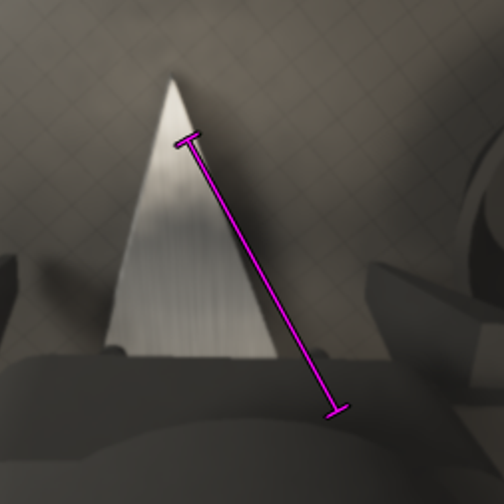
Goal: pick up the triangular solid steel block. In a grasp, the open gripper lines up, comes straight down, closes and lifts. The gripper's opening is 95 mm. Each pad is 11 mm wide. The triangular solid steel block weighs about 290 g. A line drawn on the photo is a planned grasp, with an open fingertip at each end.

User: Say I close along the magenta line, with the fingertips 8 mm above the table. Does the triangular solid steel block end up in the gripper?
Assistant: No
